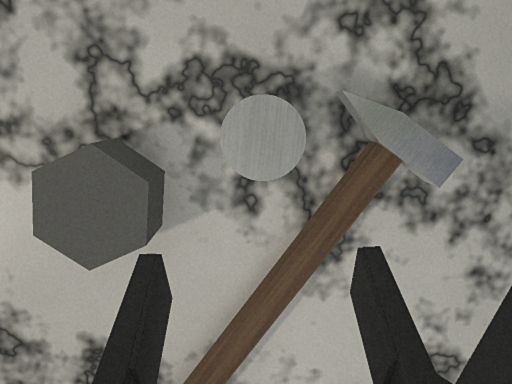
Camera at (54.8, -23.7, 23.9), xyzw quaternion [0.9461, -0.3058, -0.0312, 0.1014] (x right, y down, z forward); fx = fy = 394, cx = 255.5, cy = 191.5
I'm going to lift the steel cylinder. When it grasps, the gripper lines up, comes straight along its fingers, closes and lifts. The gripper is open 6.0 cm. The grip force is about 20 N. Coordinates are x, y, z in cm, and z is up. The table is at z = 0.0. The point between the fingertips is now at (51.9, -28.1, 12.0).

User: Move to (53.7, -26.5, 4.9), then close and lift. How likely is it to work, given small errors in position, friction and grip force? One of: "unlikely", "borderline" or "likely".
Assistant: unlikely

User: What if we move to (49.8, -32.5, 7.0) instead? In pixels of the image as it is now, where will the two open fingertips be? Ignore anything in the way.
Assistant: (213, 326) and (339, 322)

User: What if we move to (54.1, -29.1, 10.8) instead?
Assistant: (242, 247) and (413, 242)

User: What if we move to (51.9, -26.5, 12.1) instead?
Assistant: (135, 239) and (326, 233)

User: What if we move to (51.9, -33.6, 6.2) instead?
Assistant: (262, 311) and (385, 307)

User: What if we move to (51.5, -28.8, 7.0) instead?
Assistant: (194, 246) and (327, 242)

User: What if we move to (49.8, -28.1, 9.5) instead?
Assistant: (139, 278) and (292, 273)

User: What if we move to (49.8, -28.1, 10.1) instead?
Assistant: (133, 286) and (293, 281)
